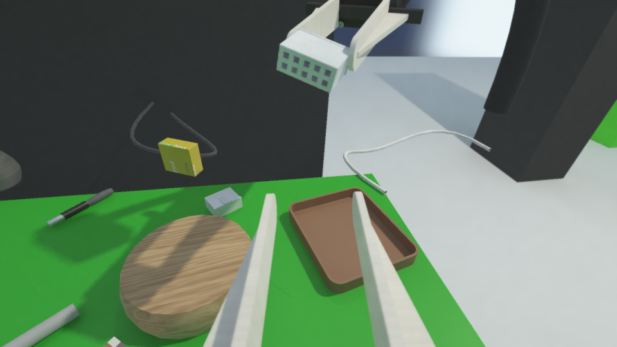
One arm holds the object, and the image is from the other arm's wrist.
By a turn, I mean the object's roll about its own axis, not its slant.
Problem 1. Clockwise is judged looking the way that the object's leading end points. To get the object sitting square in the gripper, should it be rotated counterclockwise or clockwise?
Clockwise
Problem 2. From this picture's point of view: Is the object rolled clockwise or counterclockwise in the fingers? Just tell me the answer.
Clockwise
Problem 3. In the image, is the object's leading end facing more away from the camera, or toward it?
Toward
